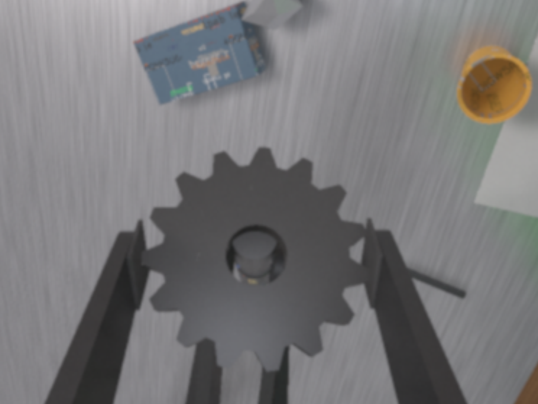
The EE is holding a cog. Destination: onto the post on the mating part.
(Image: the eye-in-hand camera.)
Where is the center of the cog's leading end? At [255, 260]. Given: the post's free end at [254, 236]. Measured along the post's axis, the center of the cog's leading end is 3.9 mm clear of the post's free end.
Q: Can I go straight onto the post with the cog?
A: No. Tilt the cog's tail end 2 degrees to the left and 3 degrees toward the bottom of the picture, pivoting on its leading end. Shift the cog 7.2 mm toward the top of the picture. Then guide it straight on.
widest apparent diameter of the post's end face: 45 px
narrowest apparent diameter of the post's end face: 45 px
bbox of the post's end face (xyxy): [231, 214, 277, 259]
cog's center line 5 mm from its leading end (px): [256, 257]
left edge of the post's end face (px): [231, 236]
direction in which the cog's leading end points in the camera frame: [-0.04, 0.18, 0.98]
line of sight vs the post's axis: 9 degrees
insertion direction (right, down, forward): [-0.01, 0.13, 0.99]
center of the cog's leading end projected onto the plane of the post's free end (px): [255, 261]
